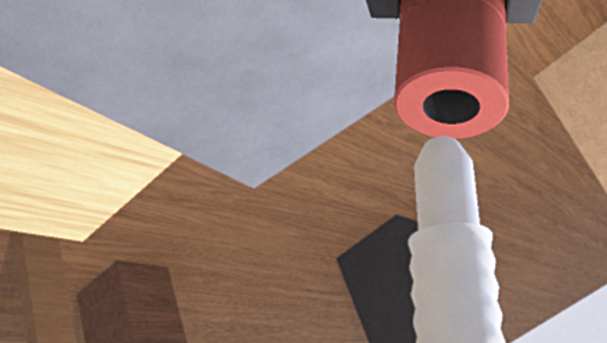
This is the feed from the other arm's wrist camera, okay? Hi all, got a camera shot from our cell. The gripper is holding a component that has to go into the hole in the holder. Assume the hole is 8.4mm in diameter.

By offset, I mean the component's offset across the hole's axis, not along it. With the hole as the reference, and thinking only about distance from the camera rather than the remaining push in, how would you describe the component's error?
Closer to the camera than the target
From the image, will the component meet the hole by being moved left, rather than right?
No
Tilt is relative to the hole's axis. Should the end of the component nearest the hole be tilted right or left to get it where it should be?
right
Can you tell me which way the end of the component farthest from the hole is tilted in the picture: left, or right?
Right
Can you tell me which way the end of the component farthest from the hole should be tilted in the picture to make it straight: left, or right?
Left
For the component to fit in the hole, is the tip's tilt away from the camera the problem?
No
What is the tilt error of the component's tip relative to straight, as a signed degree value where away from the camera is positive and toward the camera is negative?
-4°
